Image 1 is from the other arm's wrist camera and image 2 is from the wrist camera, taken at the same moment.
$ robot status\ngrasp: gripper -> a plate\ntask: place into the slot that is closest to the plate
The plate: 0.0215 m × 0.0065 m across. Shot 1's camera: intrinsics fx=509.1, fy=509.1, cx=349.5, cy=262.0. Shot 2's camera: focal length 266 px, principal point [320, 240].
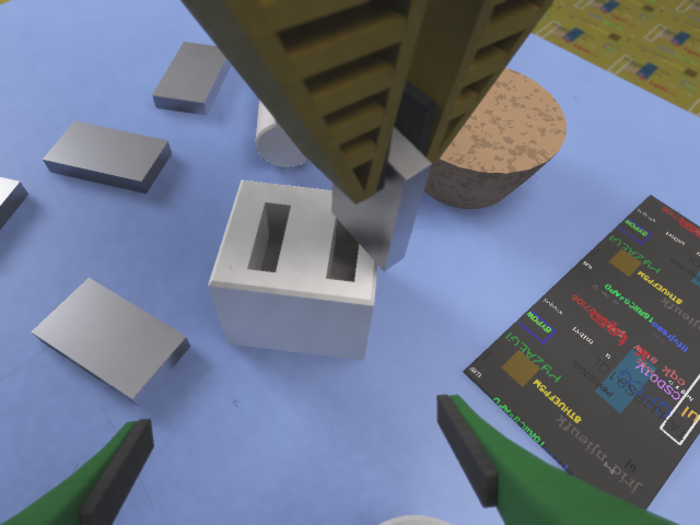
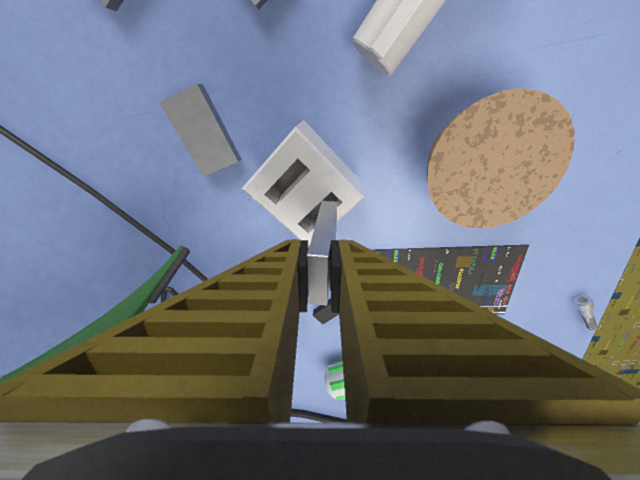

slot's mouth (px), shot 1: [345, 244]
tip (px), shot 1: [367, 234]
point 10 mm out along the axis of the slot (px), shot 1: [347, 220]
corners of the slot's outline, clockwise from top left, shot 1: [336, 210], [362, 213], [354, 282], [325, 278]
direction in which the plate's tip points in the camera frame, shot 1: [-0.04, 0.45, 0.89]
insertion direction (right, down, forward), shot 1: [-0.05, 0.56, 0.83]
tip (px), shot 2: [329, 223]
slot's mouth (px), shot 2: [319, 213]
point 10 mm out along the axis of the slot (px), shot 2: [318, 222]
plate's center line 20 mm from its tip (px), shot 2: [324, 249]
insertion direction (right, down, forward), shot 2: [0.04, -0.47, 0.88]
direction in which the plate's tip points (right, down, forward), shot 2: [0.13, -0.55, 0.82]
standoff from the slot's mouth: 4 mm
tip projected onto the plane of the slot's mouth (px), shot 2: [329, 219]
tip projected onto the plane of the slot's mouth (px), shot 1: [365, 244]
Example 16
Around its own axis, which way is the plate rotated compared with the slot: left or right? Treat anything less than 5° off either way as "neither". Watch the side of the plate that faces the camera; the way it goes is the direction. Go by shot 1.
right
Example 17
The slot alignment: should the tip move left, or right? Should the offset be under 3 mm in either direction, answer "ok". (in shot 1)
left
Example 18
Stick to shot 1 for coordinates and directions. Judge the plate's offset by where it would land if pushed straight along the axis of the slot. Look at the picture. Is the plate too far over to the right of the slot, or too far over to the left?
right
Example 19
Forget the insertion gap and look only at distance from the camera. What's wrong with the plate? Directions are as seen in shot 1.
Too far from the camera.
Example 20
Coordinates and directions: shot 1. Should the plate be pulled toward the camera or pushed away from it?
pulled
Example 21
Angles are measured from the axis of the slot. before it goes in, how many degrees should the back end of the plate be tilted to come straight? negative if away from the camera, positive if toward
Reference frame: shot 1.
-7°
